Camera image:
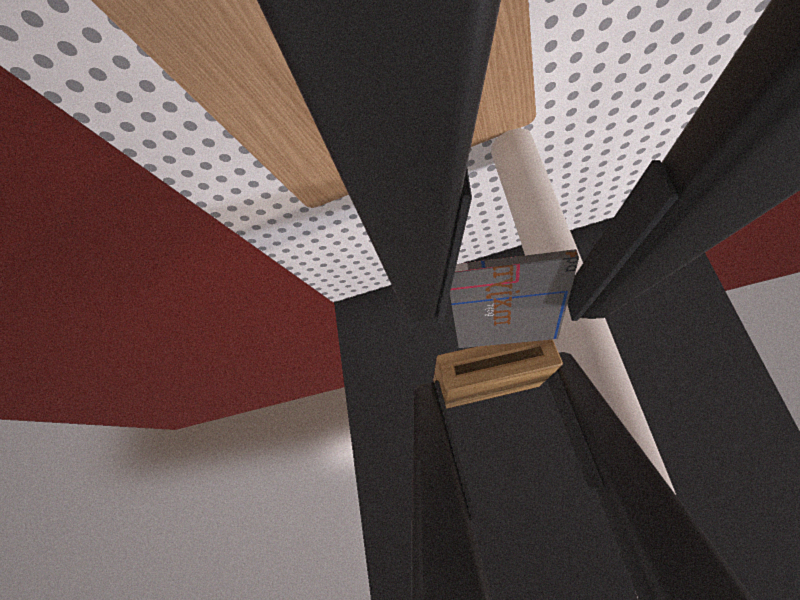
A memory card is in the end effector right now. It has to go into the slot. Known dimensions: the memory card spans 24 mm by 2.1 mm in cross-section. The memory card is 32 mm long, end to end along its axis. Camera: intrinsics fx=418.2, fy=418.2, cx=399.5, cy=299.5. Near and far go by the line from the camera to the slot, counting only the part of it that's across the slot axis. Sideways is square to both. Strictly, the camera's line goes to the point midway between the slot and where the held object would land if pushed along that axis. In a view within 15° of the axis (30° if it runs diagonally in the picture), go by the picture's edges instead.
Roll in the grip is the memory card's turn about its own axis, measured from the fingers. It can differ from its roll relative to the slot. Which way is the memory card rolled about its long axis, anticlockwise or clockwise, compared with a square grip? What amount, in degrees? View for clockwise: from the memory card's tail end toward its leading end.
1 degree clockwise
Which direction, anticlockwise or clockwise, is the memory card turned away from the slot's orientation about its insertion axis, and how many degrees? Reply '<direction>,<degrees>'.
clockwise,11
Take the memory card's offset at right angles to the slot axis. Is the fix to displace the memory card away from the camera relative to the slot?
No
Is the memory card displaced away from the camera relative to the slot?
Yes
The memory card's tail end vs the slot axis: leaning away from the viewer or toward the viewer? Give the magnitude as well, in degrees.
1 degree away
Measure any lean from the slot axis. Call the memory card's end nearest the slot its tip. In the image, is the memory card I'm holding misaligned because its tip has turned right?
Yes
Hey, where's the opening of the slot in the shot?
[499, 359]
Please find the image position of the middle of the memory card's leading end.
[506, 340]
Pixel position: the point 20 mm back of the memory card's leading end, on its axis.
[508, 296]
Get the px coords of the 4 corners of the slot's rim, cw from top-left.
[453, 365], [541, 345], [544, 354], [456, 374]
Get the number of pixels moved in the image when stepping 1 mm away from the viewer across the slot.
3.5
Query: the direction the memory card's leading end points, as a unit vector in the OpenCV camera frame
[0.19, 0.54, 0.82]
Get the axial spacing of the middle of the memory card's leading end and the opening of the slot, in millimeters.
9.4
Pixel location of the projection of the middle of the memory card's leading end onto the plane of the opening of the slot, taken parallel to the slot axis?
[500, 352]
